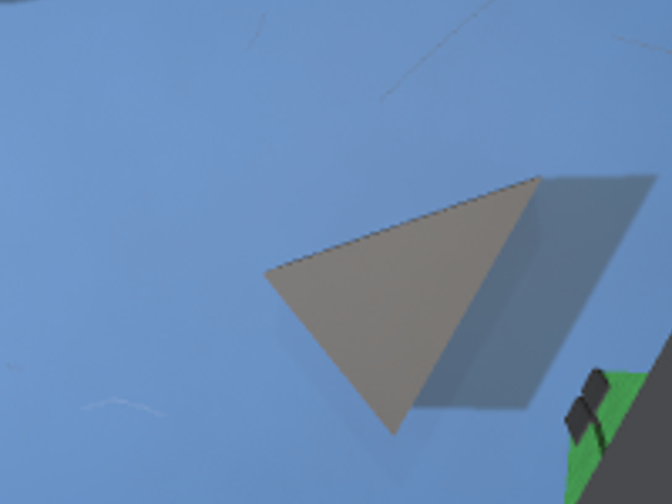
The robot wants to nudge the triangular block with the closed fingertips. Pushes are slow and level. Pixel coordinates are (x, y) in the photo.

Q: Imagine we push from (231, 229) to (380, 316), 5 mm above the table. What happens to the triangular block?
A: It slides, and turns counterclockwise by about 25° (seen from above).

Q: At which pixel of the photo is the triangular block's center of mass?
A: (403, 288)

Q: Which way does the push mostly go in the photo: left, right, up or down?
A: right
